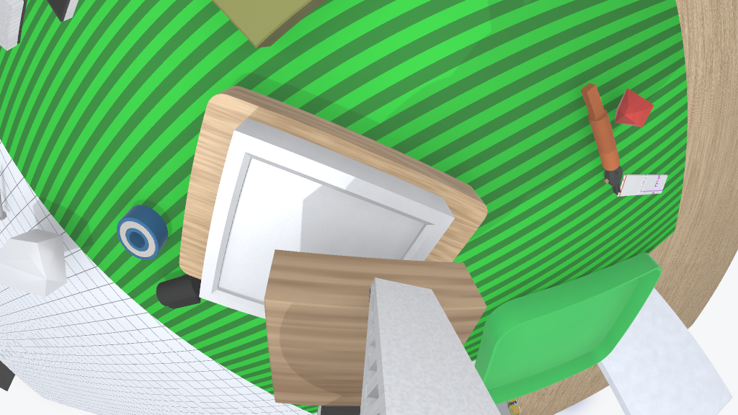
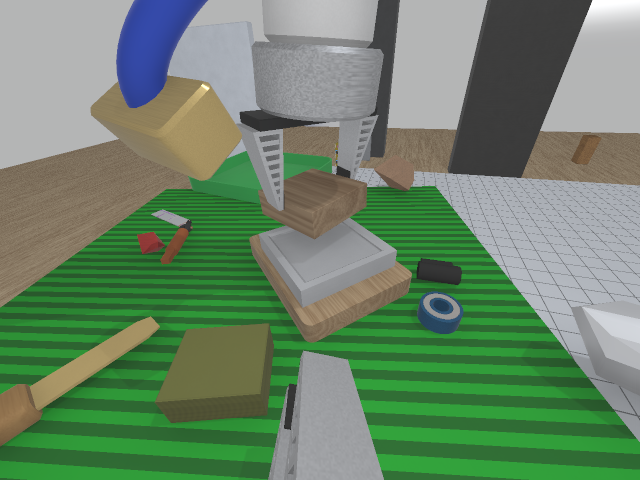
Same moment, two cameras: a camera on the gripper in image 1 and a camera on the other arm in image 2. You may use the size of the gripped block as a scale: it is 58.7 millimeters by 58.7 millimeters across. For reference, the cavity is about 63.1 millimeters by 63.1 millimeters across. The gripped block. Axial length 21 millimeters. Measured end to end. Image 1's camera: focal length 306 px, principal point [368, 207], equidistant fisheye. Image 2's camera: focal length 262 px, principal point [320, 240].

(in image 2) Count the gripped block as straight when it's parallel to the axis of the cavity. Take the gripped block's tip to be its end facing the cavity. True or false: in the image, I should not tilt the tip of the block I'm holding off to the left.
False
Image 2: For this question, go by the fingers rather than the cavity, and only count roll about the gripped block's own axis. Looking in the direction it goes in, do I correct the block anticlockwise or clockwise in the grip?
clockwise
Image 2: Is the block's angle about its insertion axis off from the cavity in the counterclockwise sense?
Yes.
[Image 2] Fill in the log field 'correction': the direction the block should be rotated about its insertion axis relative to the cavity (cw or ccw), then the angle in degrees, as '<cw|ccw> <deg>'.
cw 16
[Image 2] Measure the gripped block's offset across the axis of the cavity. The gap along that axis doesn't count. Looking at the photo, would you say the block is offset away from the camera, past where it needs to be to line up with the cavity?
Yes
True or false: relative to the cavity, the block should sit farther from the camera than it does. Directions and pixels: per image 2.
False
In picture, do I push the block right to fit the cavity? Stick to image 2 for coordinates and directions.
Yes
